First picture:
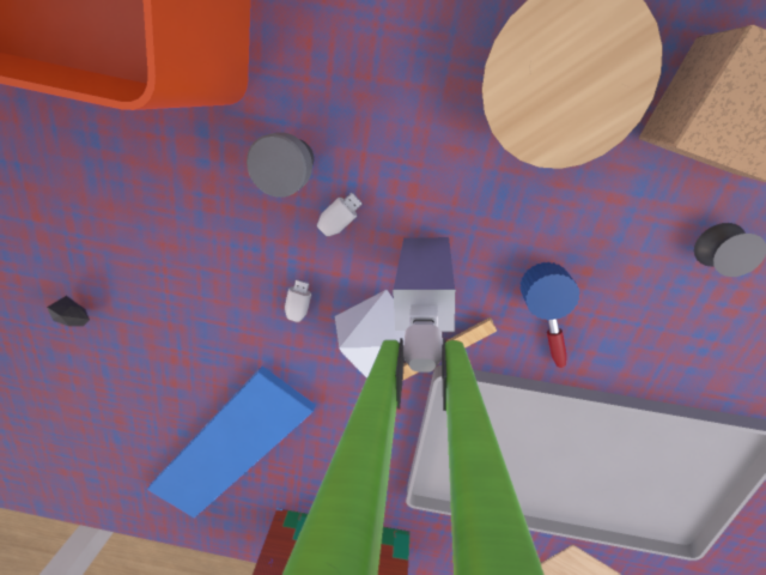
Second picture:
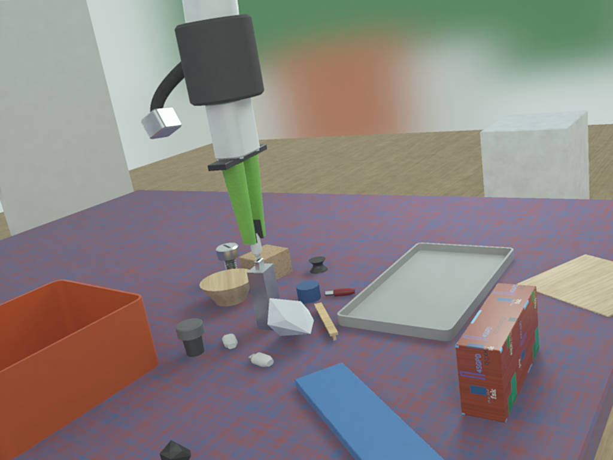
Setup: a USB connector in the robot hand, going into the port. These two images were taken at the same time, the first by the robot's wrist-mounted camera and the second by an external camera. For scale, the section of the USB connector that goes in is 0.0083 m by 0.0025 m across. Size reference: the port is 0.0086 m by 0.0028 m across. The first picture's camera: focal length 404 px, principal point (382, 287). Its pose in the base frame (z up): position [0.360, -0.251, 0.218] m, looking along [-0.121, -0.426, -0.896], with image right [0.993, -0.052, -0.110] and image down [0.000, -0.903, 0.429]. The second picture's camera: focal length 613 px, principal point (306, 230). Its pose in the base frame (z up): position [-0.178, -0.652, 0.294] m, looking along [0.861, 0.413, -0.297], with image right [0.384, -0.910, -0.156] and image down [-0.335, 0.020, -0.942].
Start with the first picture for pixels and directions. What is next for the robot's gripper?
It's lined up and straight, so guide it straight in.

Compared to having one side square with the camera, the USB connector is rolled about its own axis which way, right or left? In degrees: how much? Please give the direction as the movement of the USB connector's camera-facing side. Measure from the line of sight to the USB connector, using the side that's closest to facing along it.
2° left
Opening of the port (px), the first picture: (423, 322)
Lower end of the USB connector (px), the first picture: (423, 324)
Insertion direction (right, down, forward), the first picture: [0.11, -0.43, 0.90]
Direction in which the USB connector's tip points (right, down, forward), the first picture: [0.11, -0.43, 0.90]
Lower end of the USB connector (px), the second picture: (258, 258)
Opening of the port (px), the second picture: (258, 259)
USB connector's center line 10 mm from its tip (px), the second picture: (256, 249)
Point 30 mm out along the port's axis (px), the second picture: (253, 233)
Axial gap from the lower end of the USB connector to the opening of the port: 1.4 mm
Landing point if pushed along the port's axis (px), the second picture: (258, 259)
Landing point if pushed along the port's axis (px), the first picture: (423, 322)
